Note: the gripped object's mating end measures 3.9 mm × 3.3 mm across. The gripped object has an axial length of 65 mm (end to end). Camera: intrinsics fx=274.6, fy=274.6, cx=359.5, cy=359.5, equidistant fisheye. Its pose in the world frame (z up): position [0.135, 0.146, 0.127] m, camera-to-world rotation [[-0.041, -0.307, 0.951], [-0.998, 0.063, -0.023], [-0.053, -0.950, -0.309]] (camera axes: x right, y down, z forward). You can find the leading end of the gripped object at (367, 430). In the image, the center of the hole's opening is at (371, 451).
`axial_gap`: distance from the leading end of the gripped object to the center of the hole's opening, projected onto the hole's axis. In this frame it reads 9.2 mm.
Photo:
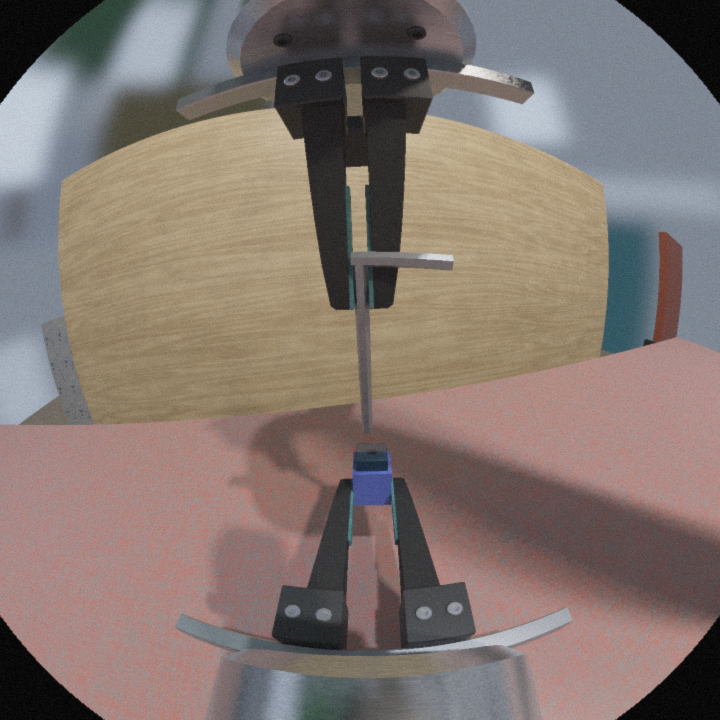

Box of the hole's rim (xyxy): [366, 448, 376, 454]
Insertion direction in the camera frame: [0.04, 0.95, 0.31]
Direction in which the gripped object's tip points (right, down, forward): [0.05, 0.80, 0.60]
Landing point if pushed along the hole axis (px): (368, 450)
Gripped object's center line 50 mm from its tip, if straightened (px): (362, 292)
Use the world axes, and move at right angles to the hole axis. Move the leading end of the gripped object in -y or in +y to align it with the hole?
-y
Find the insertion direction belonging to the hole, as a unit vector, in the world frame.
[0.00, 0.02, -1.00]
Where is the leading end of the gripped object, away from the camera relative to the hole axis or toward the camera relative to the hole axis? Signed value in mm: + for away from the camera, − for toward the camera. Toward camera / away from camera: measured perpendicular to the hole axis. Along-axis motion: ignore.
0.9
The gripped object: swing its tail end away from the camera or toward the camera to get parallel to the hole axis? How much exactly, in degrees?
Away, 19 degrees
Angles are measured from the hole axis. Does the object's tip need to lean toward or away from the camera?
It needs to lean toward the camera.
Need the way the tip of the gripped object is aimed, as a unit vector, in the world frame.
[0.32, -0.01, -0.95]
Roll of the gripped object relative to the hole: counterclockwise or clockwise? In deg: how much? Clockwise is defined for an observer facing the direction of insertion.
Unclear from this view: probably between 23 degrees clockwise and 17 degrees counterclockwise. A closer look or another angle would help.
